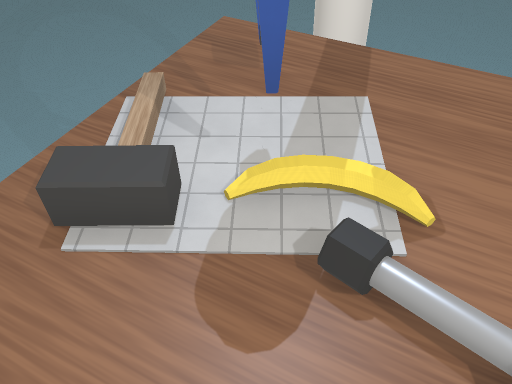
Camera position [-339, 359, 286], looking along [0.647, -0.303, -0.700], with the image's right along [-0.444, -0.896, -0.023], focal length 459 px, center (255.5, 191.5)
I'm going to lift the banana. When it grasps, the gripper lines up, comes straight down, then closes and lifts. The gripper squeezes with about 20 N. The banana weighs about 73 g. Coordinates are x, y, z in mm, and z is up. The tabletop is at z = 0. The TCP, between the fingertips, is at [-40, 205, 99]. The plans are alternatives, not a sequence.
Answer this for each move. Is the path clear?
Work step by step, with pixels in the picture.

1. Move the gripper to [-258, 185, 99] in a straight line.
Path of the gripper's tip: [267, 65] to [496, 243]
Height above the table: 99 mm to 99 mm
Nothing is in the way.
Answer: Yes

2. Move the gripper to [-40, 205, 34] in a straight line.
Path of the gripper's tip: [267, 65] to [268, 130]
Height above the table: 99 mm to 34 mm
Nothing is in the way.
Answer: Yes

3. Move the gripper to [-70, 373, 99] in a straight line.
Path of the gripper's tip: [267, 65] to [61, 147]
Height above the table: 99 mm to 99 mm
Nothing is in the way.
Answer: Yes
